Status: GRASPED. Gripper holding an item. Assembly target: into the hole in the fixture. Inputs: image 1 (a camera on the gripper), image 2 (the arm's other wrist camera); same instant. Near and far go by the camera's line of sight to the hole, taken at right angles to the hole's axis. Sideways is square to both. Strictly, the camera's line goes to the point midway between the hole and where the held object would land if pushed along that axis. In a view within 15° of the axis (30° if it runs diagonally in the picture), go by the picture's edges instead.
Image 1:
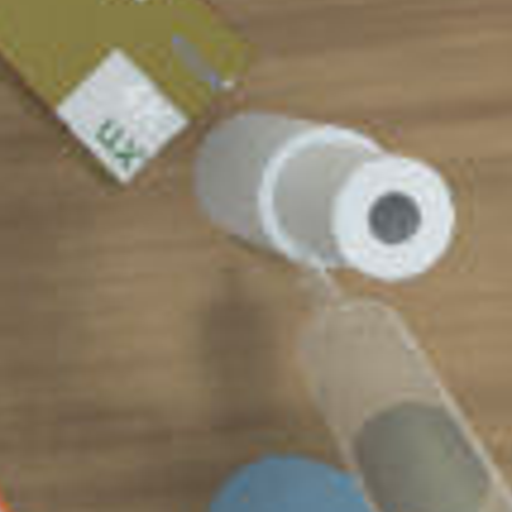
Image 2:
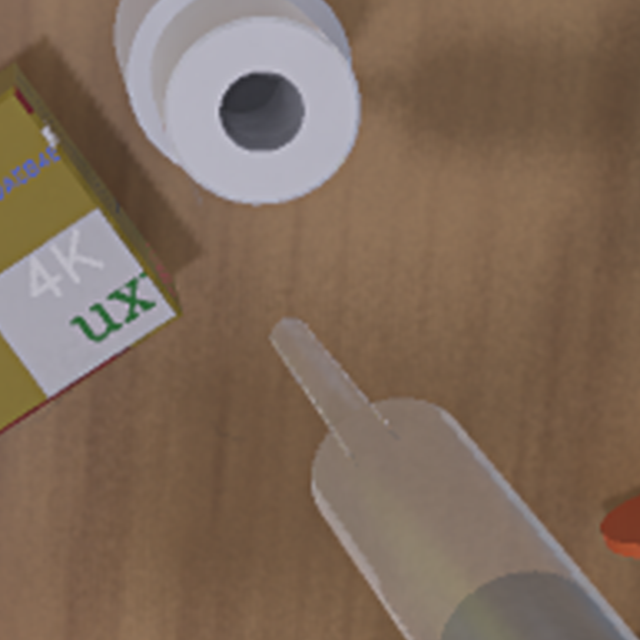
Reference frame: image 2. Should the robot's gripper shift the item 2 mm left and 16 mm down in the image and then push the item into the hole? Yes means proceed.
No. That move goes the wrong way. Tilt the item's tail end 13° left and 11° up in the image, pivoting on its tip. Shift the item 2 mm left and 16 mm up in the image. Then guide it straight in.
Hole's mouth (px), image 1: x=394, y=218
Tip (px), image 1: x=305, y=262
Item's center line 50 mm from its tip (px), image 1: x=427, y=480
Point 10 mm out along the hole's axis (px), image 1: x=432, y=230
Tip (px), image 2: x=288, y=334
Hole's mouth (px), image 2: x=261, y=111
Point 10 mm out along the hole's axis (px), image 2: x=274, y=133
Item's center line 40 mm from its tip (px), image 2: x=490, y=602
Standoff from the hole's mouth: 11 mm
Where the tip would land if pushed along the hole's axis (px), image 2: x=274, y=302
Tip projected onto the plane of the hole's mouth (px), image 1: x=271, y=248
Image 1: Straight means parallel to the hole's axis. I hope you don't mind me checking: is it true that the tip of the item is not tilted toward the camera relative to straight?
Yes
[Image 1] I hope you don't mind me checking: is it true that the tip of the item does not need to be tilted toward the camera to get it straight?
No
